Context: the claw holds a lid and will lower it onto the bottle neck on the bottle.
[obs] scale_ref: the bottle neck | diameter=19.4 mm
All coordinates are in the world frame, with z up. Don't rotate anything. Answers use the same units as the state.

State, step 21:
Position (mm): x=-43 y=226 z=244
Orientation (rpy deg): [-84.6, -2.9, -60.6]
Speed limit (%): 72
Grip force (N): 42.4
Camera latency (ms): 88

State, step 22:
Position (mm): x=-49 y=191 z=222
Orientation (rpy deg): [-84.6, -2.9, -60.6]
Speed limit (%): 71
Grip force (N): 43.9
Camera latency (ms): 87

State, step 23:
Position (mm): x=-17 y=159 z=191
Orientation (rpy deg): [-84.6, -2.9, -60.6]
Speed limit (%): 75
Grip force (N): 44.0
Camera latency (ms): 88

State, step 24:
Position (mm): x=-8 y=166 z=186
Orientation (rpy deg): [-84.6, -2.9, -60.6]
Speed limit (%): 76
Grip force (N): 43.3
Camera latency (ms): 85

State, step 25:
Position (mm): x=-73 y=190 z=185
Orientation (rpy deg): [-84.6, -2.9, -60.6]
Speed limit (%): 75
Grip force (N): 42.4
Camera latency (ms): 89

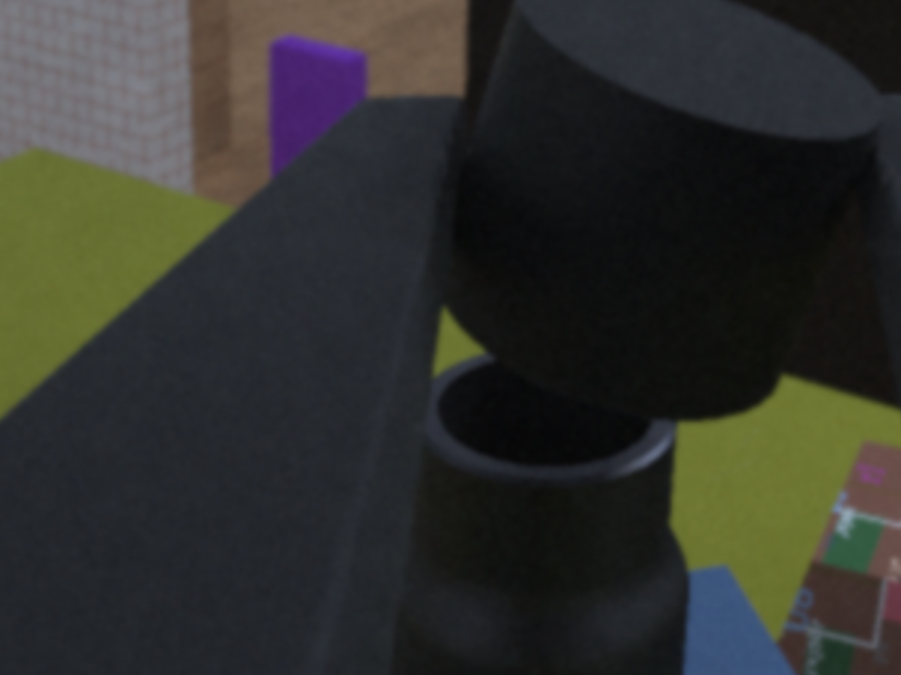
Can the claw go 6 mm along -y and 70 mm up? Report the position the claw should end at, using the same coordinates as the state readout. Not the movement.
x=-73 y=184 z=255
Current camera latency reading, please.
89 ms
